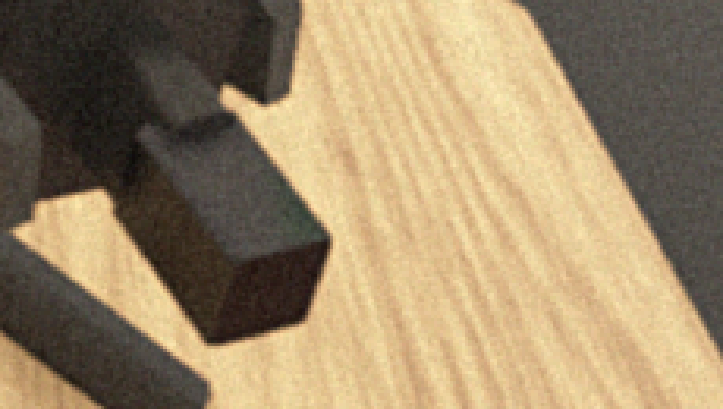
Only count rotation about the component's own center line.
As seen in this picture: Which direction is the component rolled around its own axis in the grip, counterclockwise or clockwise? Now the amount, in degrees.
Clockwise, 9 deg
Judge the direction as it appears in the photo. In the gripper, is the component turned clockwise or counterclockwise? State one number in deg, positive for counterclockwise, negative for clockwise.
-9
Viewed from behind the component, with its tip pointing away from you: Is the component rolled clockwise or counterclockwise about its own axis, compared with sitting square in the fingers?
Counterclockwise
